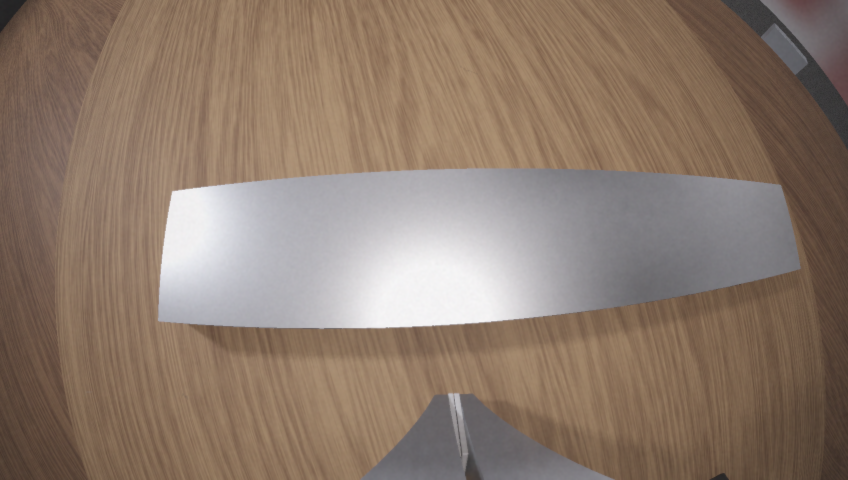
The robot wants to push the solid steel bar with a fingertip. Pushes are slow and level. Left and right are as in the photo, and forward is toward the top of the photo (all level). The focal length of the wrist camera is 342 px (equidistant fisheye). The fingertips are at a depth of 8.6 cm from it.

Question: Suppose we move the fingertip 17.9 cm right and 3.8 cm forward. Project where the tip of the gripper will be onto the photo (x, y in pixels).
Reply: (793, 259)

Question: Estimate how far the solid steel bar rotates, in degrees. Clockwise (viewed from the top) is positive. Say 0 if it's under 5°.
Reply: 0
